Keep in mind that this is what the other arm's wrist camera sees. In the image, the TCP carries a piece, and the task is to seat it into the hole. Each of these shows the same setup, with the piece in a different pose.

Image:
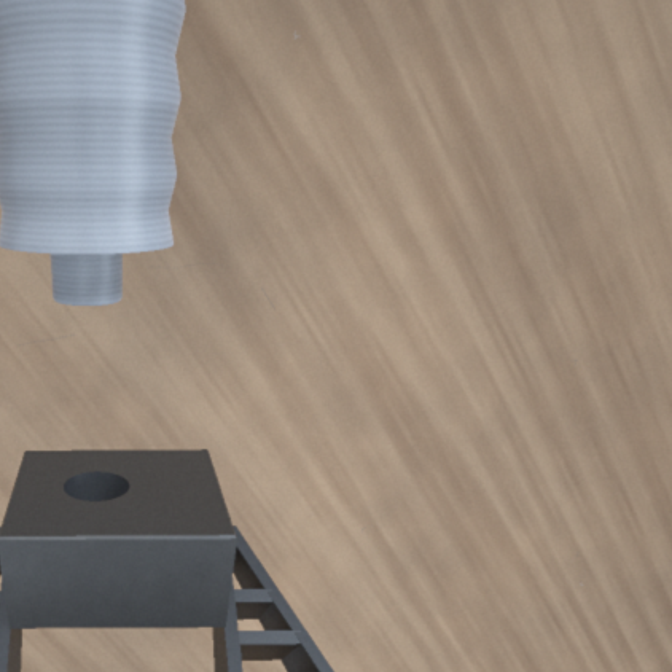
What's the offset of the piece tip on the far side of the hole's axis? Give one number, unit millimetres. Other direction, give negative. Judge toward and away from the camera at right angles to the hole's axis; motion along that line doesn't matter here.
0
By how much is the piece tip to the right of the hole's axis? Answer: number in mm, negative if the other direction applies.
-1
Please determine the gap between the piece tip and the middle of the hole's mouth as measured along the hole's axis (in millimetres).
27

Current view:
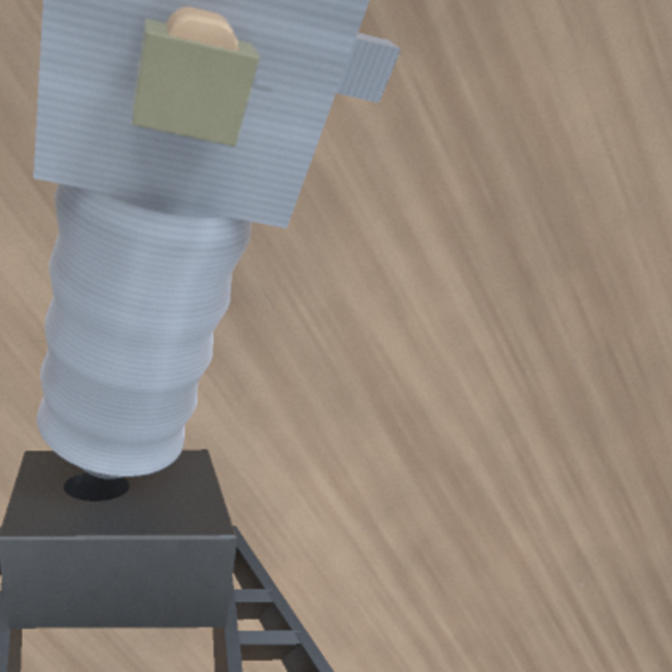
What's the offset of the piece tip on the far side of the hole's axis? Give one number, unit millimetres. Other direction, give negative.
+1
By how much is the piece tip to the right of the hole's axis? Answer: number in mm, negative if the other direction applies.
+1
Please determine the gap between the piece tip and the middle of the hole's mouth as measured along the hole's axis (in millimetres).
4

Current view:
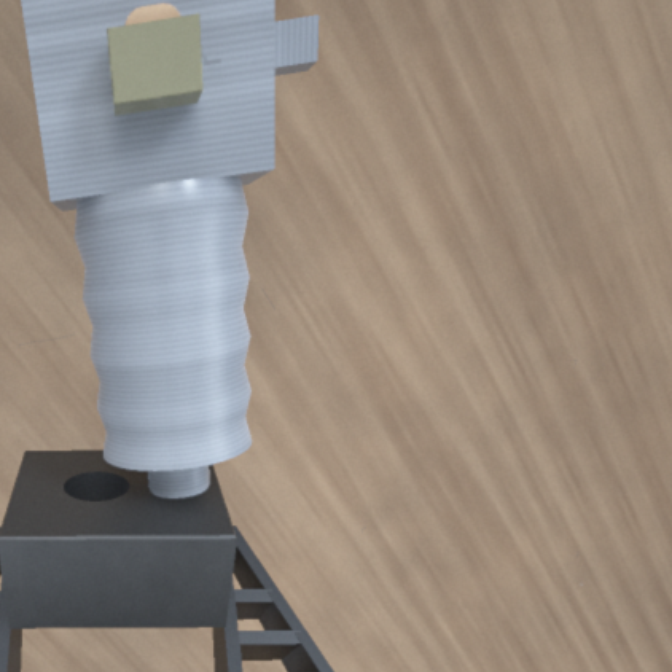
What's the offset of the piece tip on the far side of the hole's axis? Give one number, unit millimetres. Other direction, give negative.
-2
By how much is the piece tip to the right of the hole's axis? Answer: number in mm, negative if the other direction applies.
+13
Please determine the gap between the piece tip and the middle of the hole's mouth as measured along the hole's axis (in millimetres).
1

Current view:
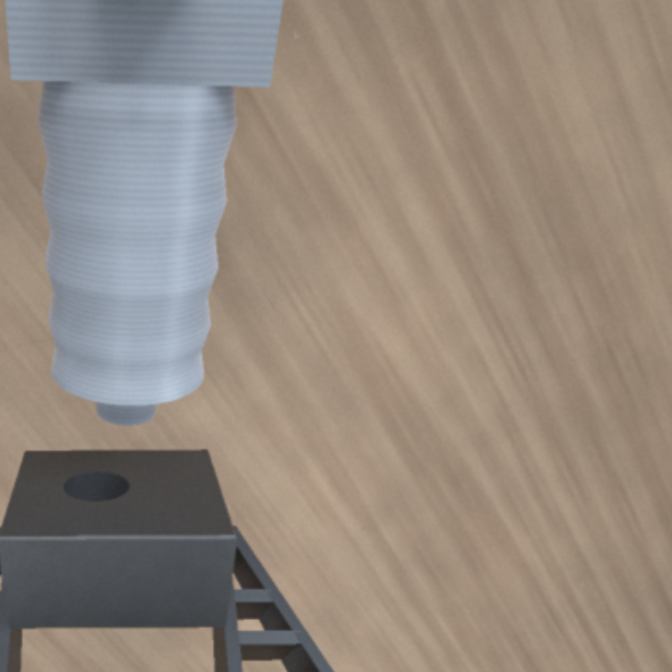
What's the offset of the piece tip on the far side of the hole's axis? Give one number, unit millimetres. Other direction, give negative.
+2
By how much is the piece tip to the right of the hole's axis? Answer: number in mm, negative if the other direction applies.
+5
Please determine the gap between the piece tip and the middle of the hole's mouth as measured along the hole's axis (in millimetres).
11
